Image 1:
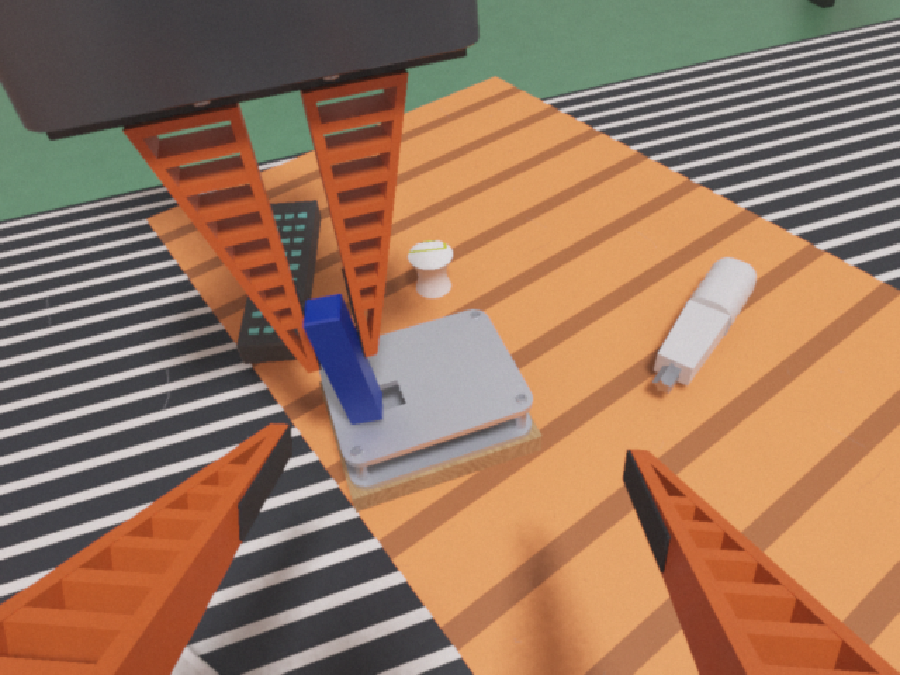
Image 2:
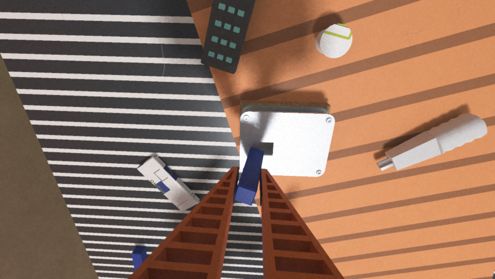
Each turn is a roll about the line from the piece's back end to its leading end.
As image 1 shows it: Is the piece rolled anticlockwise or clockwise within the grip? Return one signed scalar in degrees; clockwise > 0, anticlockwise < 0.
13
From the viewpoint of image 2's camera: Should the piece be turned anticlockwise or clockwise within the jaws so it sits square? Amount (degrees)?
anticlockwise, 13°
